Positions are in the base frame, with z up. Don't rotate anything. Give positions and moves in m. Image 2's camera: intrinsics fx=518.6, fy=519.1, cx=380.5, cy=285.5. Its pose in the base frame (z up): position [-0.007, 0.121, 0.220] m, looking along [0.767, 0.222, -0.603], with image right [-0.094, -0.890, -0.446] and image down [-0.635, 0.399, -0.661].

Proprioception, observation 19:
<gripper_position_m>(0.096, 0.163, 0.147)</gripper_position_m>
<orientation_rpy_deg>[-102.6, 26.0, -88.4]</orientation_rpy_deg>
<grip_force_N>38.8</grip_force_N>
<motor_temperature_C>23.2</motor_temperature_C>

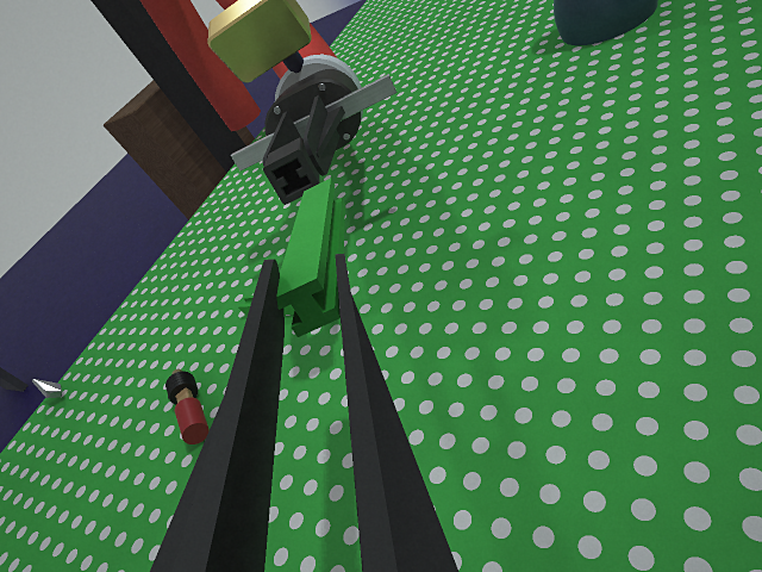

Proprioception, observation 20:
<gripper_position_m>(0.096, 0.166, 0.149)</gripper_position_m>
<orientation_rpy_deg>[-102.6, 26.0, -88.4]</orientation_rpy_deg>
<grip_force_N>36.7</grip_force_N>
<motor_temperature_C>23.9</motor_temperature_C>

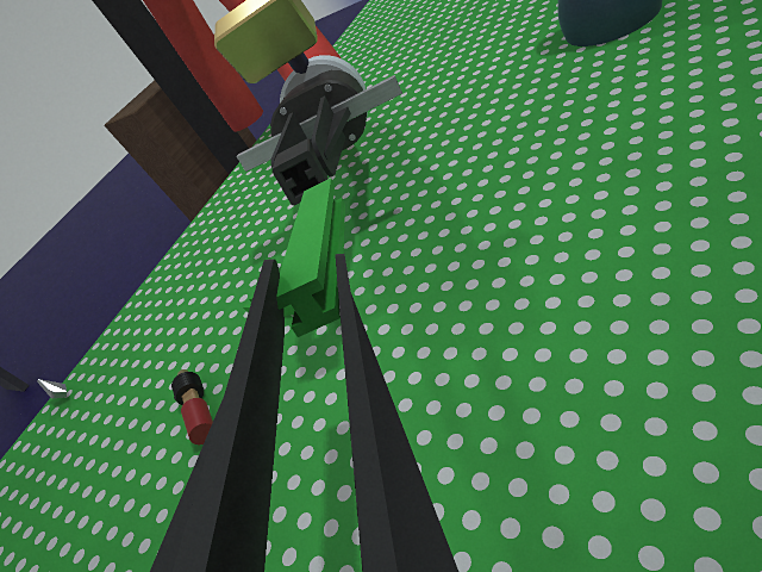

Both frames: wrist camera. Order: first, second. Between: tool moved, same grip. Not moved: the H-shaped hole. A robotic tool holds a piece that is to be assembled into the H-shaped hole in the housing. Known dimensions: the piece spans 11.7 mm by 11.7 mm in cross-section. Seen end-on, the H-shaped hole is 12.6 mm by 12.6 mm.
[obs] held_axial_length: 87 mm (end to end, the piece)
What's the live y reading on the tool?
0.166
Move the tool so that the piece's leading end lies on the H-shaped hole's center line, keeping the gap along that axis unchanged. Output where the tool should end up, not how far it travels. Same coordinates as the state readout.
(0.095, 0.177, 0.151)
